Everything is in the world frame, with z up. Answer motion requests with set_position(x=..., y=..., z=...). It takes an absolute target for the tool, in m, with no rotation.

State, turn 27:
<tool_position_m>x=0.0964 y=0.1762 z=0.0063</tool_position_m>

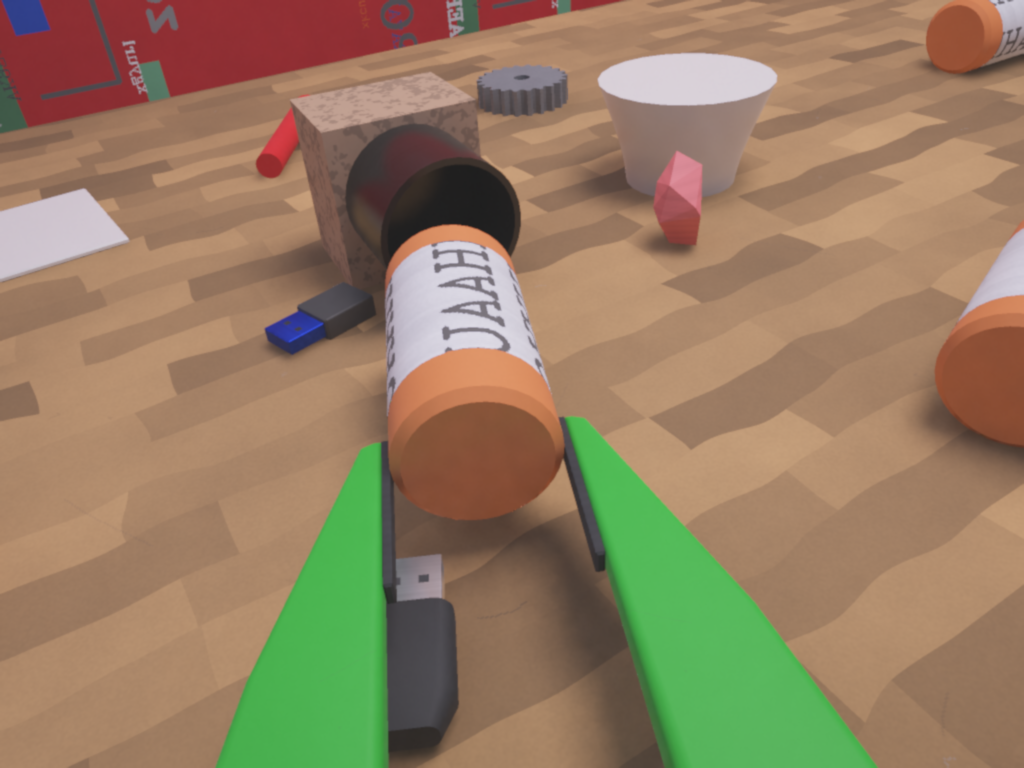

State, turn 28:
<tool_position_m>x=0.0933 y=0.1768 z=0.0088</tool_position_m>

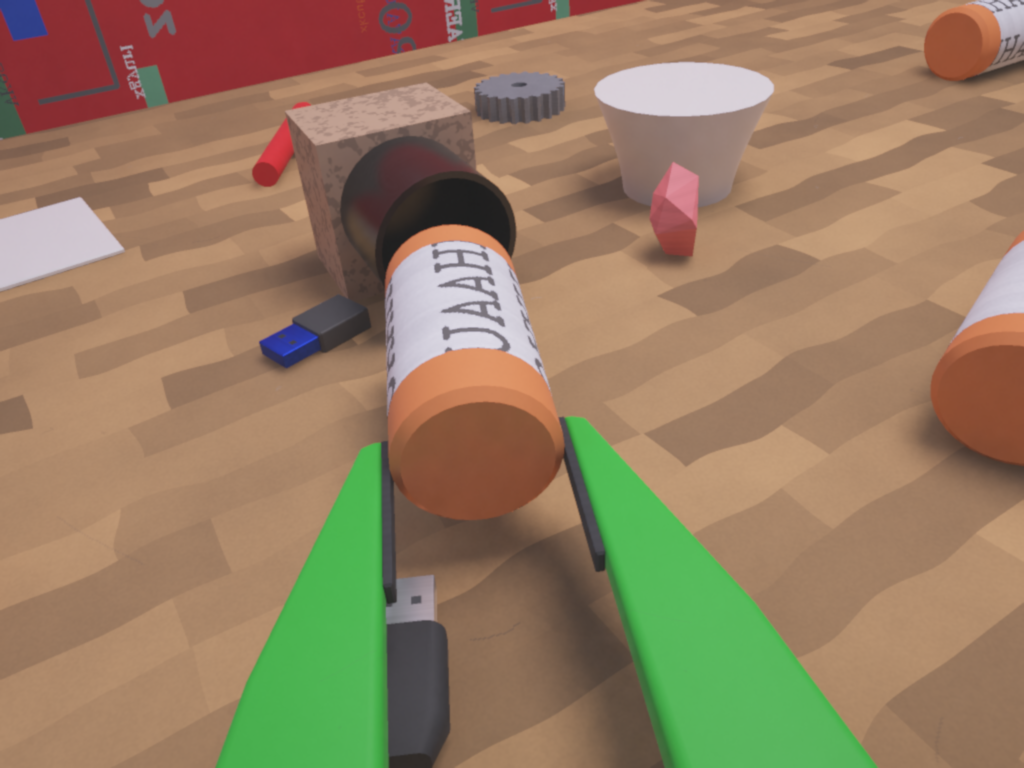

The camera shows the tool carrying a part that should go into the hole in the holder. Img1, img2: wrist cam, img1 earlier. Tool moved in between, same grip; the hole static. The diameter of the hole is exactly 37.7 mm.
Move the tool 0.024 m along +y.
set_position(x=0.0933, y=0.2008, z=0.0088)
